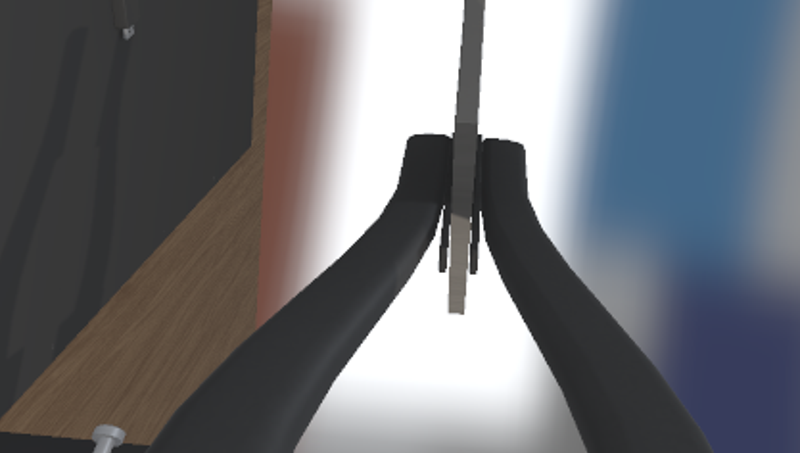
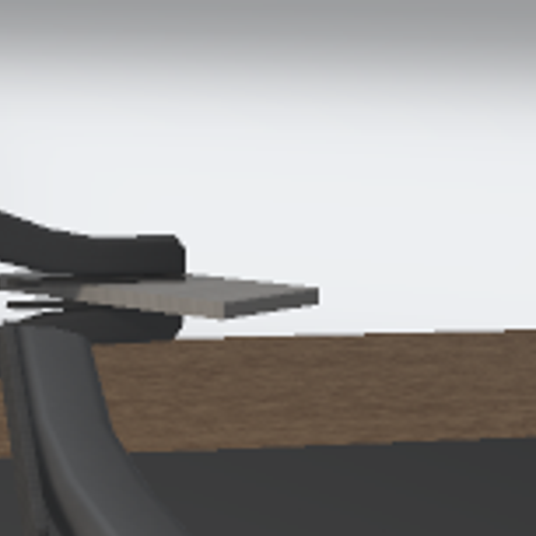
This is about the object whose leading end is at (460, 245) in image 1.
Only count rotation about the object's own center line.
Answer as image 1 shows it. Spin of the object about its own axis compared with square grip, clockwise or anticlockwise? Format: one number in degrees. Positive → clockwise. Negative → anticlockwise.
0
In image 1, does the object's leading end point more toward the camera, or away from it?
Away
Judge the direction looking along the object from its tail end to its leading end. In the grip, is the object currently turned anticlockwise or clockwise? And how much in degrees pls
0°
